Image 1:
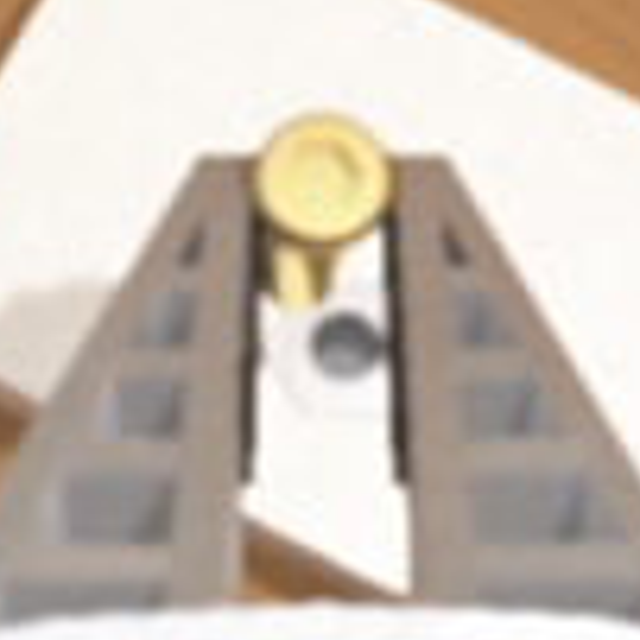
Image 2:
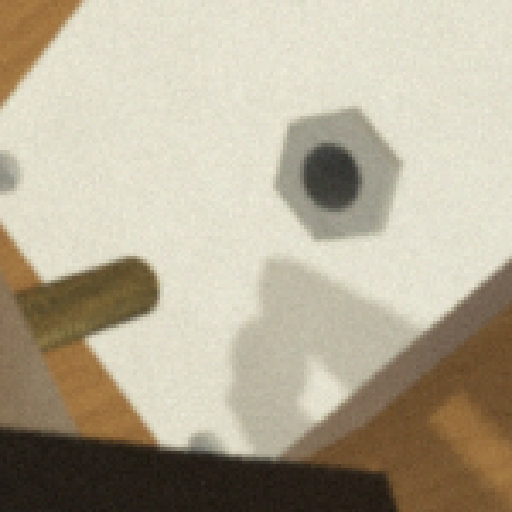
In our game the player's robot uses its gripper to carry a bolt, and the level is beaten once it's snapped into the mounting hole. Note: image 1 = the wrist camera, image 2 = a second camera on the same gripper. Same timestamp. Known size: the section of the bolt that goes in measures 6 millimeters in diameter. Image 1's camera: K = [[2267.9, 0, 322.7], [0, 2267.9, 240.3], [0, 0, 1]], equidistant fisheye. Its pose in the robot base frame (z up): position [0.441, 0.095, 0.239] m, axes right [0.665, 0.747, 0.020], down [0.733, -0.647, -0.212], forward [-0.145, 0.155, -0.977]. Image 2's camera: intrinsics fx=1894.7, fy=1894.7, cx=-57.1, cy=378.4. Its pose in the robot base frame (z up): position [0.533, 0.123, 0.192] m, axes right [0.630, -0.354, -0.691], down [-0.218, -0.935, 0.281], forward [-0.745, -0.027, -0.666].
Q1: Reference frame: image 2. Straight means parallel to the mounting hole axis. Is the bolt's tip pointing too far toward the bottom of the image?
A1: Yes

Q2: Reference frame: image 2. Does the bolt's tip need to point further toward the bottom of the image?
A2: No

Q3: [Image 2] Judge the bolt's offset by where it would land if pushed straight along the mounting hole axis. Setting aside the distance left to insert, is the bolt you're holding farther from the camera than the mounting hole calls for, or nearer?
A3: Farther

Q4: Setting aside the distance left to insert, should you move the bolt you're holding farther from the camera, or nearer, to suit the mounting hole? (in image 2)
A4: Nearer

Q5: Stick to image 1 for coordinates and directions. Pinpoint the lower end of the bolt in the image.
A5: (297, 278)

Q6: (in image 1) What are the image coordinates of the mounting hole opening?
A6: (344, 347)

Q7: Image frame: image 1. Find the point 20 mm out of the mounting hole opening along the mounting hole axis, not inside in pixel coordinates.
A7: (351, 307)

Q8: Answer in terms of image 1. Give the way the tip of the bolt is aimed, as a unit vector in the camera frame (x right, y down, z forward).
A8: [-0.06, 0.21, 0.97]

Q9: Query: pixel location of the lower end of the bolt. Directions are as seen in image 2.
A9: (136, 286)

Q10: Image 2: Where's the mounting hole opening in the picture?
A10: (330, 177)

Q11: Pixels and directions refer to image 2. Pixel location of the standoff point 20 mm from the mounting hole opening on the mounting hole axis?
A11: (213, 222)

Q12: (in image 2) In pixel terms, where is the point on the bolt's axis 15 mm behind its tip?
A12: (31, 322)

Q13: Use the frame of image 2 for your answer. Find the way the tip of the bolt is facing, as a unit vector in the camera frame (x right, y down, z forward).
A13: [0.69, -0.24, 0.69]

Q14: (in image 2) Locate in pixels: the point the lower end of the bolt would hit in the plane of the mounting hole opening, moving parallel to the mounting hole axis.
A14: (313, 215)

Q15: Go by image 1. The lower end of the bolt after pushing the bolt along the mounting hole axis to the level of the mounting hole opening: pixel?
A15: (294, 339)

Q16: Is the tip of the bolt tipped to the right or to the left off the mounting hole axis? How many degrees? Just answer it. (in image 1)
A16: left, 2 degrees

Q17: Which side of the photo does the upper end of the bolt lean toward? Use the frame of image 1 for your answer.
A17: The right.
